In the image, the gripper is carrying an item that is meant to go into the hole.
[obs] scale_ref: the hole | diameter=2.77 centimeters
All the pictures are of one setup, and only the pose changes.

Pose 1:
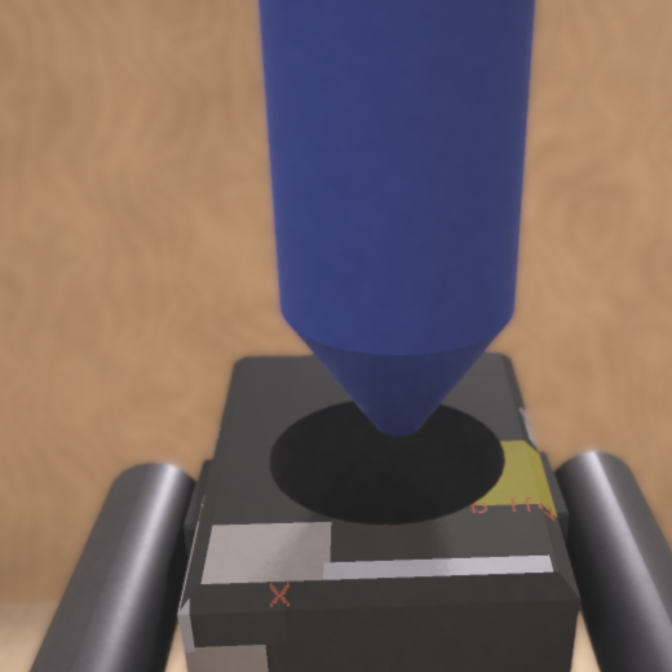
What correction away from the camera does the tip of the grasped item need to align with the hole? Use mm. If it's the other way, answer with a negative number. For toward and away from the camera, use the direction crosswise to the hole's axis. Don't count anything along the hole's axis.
-6.9

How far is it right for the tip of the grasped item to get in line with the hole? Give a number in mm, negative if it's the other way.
-1.3

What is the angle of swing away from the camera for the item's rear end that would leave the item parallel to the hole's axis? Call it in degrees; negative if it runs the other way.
-0.3

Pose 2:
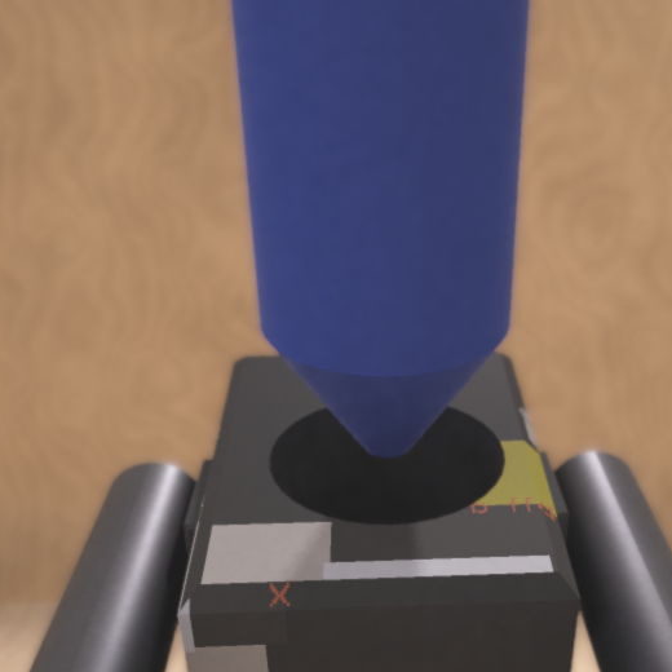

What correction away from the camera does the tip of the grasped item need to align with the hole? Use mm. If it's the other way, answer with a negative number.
0.0

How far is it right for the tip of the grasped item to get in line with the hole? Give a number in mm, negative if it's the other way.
0.0

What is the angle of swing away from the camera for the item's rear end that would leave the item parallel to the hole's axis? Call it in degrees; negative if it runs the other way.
0.0

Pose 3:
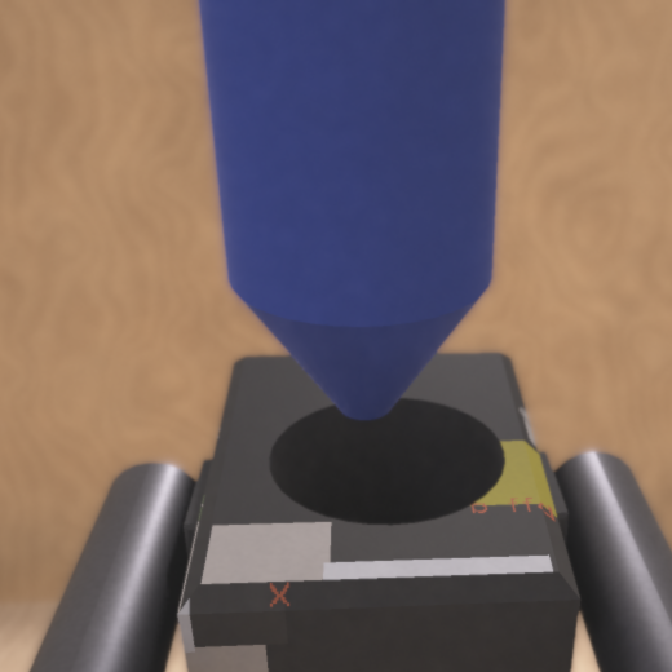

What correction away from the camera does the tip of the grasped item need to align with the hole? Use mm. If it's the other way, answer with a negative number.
2.4

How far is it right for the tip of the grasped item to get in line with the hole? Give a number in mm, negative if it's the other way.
2.5

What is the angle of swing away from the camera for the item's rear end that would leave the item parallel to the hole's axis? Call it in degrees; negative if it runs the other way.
0.0

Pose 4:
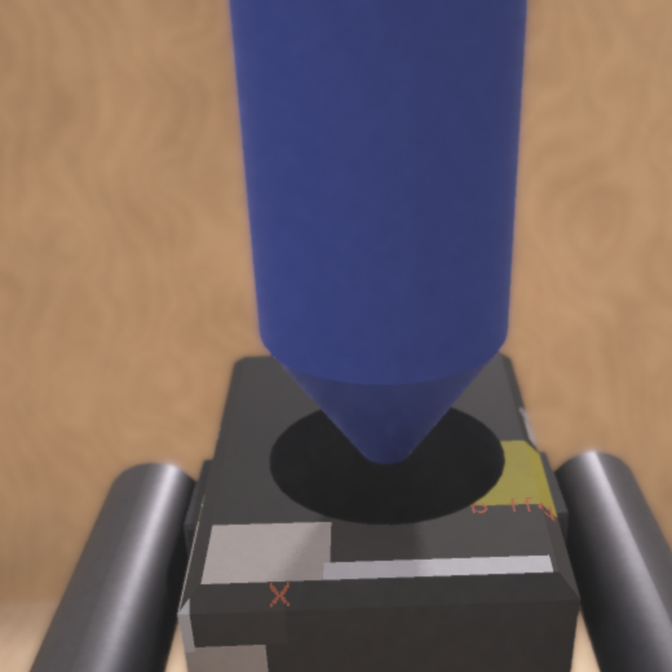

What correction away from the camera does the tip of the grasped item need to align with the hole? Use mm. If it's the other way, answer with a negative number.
0.1

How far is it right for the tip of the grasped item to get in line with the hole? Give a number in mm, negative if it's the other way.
0.2

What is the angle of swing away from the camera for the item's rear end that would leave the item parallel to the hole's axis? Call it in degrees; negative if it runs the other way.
0.1

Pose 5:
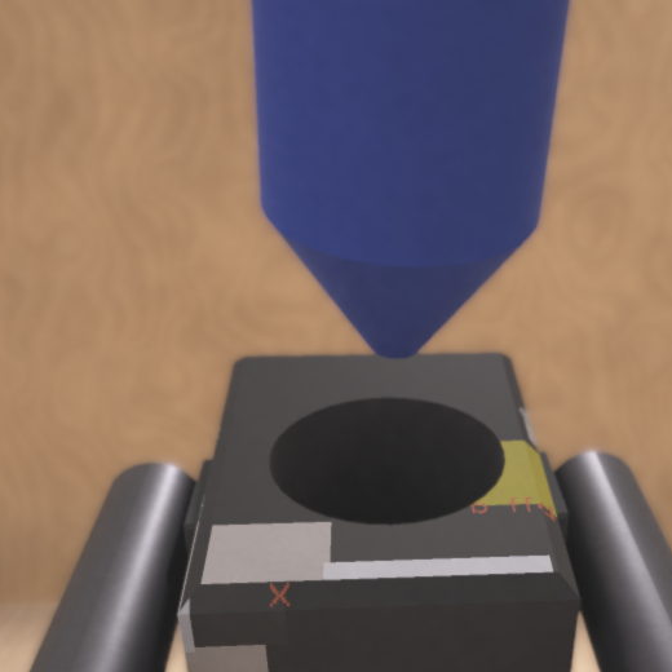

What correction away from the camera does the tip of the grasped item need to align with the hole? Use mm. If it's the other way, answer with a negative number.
3.1

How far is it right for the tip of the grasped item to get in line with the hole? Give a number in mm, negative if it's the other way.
-0.9

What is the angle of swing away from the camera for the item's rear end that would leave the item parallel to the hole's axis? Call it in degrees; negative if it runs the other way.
5.4

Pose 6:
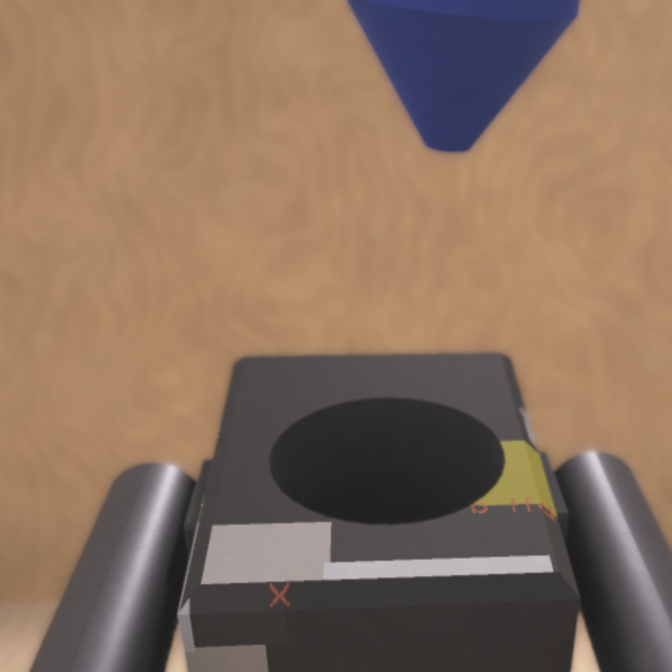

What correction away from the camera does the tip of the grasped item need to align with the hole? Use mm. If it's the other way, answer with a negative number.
-22.8

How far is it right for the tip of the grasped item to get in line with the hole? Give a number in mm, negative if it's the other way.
-6.9

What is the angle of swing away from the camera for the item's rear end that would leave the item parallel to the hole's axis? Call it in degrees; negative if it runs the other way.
-2.8

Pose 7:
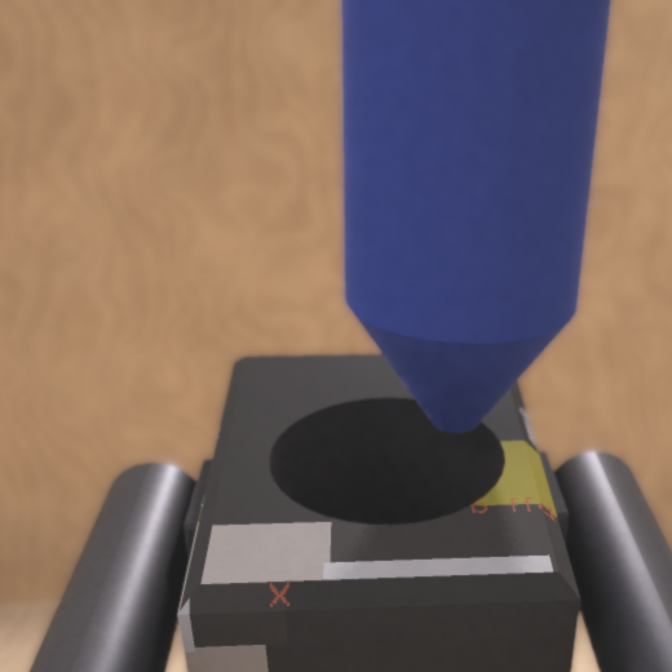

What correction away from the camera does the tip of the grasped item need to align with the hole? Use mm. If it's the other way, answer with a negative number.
-7.1

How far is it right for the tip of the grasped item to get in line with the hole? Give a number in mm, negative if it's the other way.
-8.1

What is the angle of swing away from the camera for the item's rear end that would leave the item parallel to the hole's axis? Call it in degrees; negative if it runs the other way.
-3.6

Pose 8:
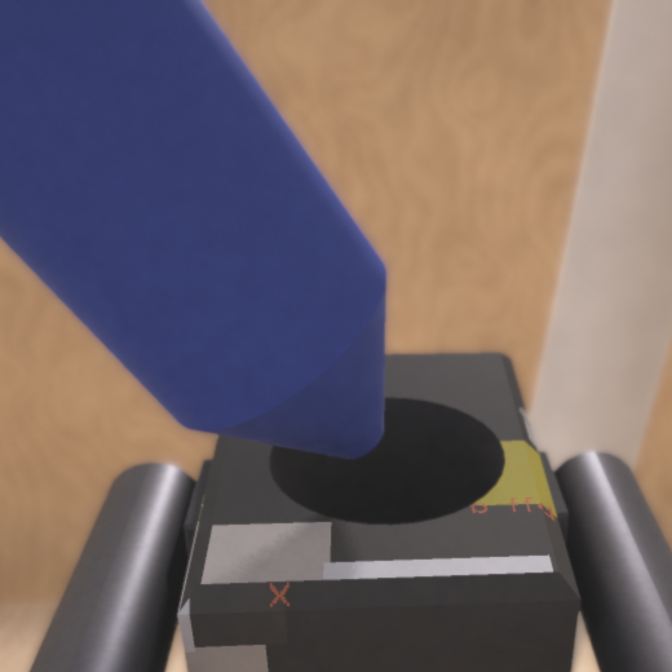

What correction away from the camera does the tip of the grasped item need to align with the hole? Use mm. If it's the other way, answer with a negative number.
2.9

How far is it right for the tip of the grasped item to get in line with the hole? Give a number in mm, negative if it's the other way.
2.9

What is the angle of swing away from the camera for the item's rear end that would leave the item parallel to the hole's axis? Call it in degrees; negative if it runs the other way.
5.2
